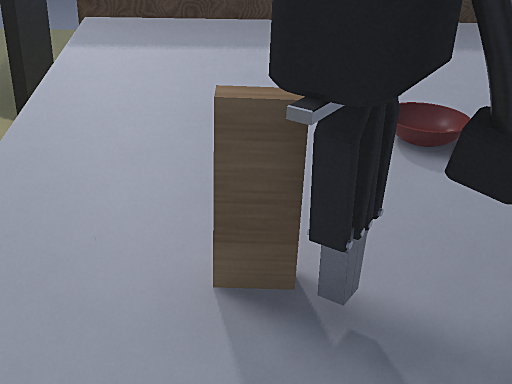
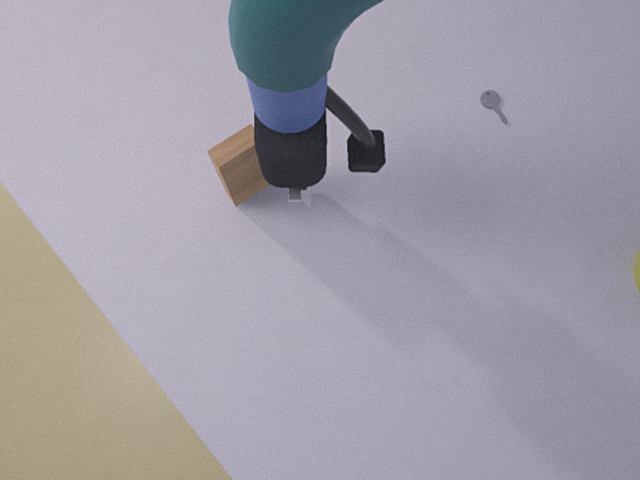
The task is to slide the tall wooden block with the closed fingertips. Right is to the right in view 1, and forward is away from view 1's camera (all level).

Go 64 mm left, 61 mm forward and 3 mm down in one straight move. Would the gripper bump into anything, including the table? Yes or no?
Yes
